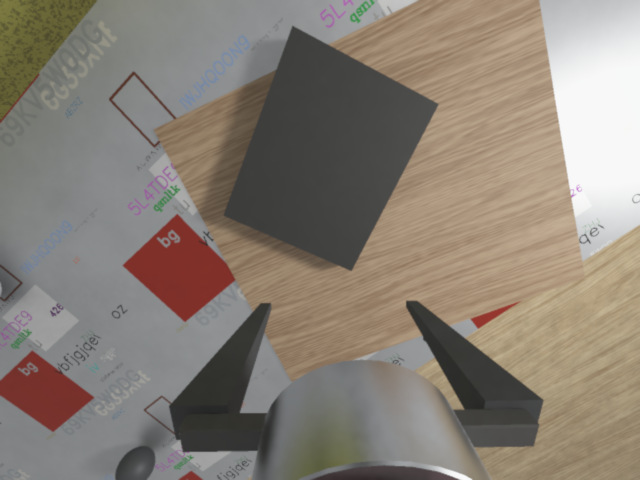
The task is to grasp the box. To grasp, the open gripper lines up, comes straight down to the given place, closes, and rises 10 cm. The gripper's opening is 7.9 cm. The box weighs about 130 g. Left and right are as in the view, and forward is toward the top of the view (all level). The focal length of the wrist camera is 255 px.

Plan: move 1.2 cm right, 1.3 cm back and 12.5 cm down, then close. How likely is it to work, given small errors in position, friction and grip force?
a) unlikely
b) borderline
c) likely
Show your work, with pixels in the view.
Open fingertips: (304, 257) and (377, 256)
Their height above the table: 0.8 cm
Way in: clear.
The fingers overlap it by 1.4 cm from their tips.
They meet a corner or a slope.
That's too steep for friction to hold.
Answer: a
